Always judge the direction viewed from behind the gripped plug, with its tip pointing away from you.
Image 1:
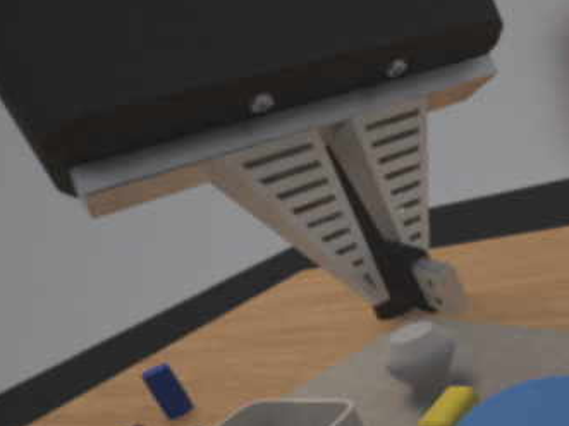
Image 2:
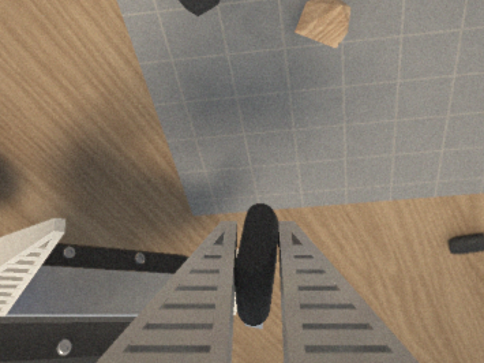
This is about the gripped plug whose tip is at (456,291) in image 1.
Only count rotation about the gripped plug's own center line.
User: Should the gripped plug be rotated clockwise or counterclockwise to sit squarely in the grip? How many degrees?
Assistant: counterclockwise, 10 deg
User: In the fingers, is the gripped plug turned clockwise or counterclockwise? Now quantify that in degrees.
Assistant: clockwise, 10 deg
